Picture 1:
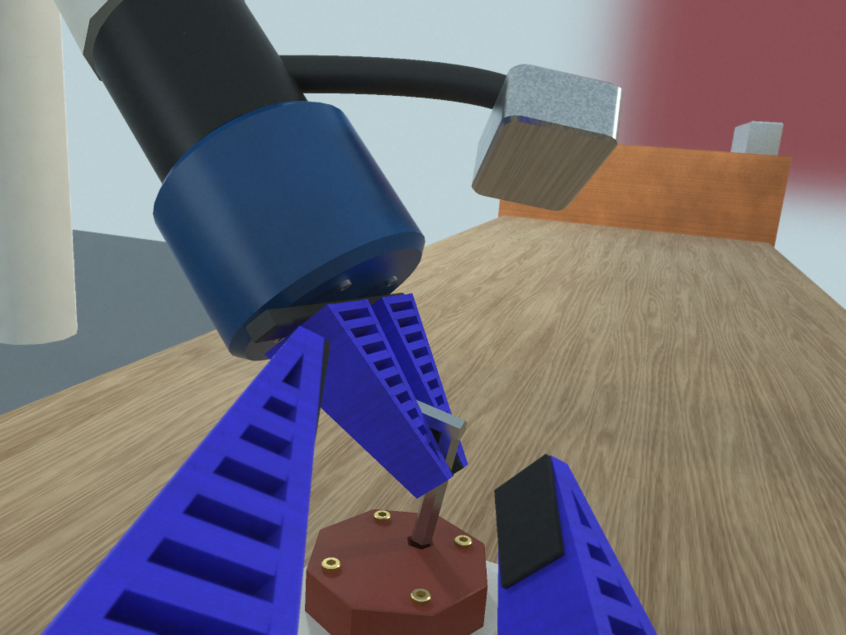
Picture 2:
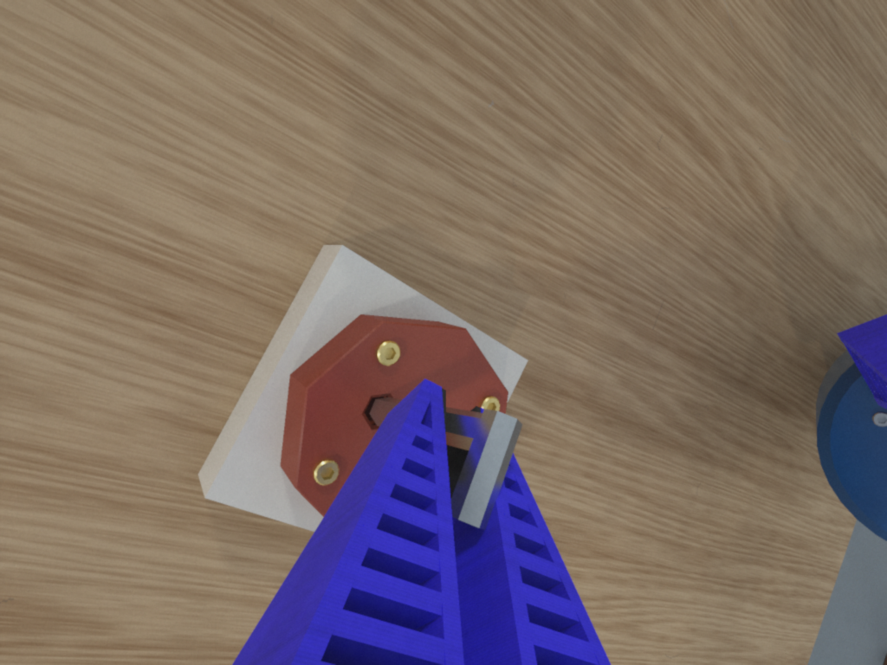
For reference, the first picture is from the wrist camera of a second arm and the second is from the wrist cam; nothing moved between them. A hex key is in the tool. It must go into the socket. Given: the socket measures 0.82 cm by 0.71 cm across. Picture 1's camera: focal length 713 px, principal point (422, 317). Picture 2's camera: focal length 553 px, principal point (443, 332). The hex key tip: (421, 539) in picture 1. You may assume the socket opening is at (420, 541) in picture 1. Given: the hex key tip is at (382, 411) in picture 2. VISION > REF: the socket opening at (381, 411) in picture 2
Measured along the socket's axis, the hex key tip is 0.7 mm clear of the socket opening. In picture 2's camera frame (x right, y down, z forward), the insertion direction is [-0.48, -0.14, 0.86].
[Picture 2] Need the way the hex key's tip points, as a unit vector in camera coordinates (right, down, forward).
[-0.55, 0.02, 0.83]
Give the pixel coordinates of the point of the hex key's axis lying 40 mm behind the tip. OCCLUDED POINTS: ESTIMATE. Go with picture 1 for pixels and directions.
(448, 439)
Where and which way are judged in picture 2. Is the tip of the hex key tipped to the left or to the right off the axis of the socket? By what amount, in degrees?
left, 5 deg
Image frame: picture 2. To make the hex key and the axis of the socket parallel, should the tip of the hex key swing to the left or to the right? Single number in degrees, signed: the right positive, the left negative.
5
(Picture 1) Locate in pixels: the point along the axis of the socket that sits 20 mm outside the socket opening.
(424, 489)
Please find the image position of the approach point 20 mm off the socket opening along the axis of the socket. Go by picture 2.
(416, 435)
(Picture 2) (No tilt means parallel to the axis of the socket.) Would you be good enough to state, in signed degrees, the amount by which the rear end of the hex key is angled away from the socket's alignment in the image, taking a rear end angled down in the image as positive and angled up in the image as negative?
-9°
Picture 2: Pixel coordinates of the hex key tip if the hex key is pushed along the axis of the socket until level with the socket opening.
(381, 410)
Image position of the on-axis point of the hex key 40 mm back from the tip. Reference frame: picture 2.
(480, 432)
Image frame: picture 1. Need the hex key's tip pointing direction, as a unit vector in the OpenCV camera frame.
[-0.23, 0.92, 0.31]
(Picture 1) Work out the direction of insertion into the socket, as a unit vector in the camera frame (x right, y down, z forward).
[-0.07, 0.97, 0.25]
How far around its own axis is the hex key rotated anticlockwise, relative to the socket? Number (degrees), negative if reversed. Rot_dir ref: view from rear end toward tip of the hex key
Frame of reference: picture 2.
0
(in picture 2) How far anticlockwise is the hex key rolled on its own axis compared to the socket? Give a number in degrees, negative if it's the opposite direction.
0
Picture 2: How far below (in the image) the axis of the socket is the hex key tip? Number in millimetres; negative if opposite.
-0.2
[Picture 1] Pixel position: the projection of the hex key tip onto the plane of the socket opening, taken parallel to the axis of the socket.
(420, 541)
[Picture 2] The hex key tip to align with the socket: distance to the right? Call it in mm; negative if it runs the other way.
-0.1
